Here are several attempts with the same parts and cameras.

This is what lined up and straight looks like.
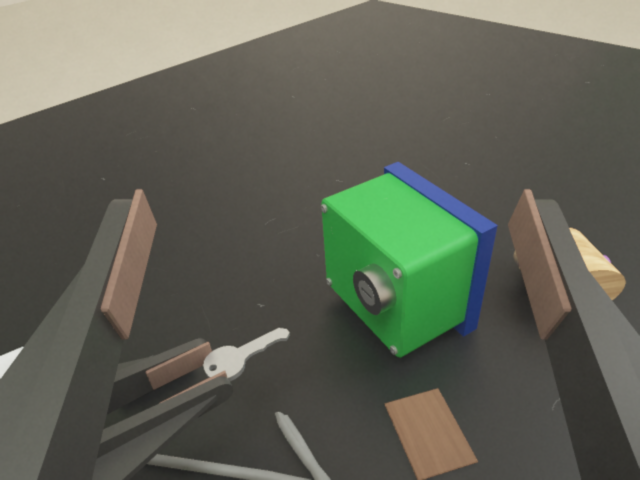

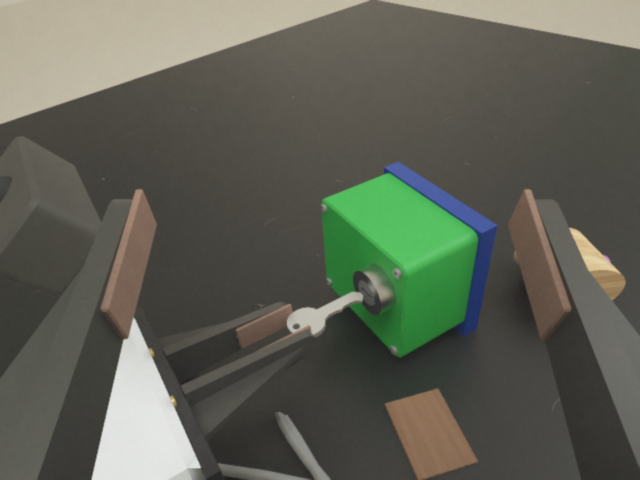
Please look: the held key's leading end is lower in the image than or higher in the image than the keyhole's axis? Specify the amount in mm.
Lower, 0.1 mm
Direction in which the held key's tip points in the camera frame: [0.85, -0.37, 0.38]
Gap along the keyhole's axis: 3.2 mm

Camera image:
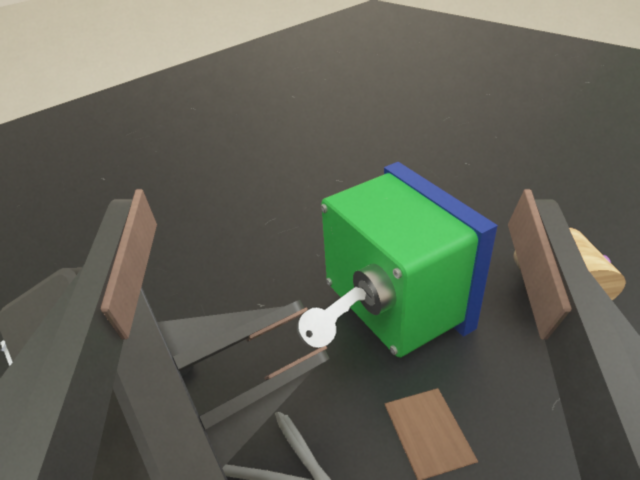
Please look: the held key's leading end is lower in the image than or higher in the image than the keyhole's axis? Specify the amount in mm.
Higher, 1.4 mm
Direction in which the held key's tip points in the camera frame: [0.72, -0.47, 0.51]
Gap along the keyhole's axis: 2.4 mm

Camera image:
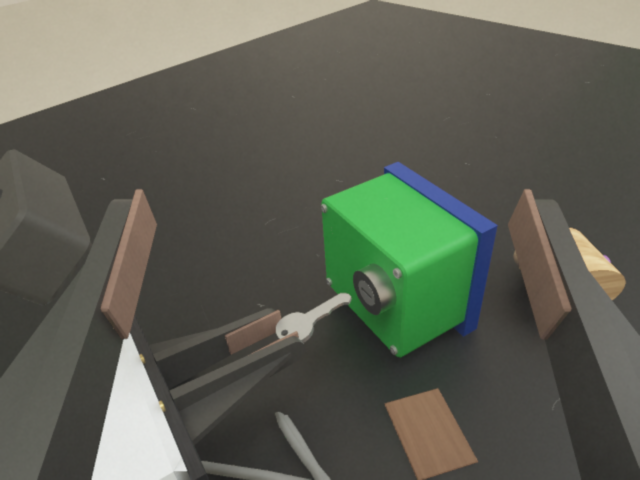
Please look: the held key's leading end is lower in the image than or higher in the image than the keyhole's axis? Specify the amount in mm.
Higher, 2.3 mm
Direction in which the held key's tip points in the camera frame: [0.84, -0.45, 0.29]
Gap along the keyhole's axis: 8.1 mm

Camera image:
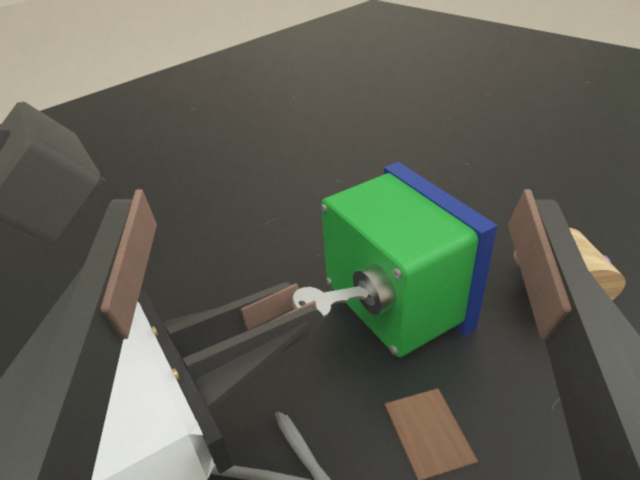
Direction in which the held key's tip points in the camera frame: [0.85, -0.10, 0.52]
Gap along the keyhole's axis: 0.6 mm

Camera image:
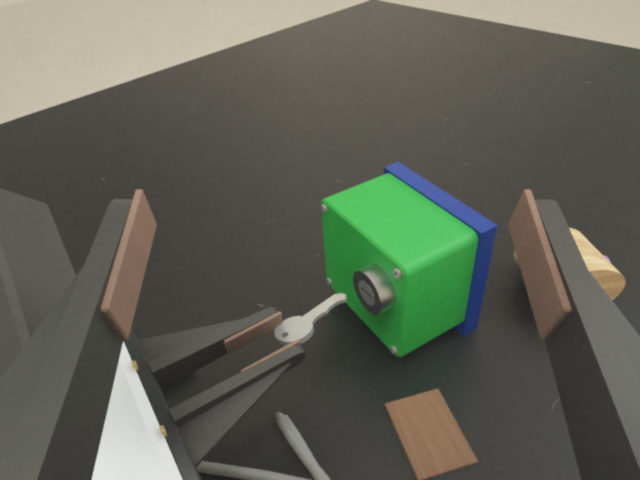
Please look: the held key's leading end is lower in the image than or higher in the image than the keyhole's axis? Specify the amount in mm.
Higher, 4.0 mm
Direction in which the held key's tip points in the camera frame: [0.75, -0.45, 0.48]
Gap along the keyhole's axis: 11.7 mm
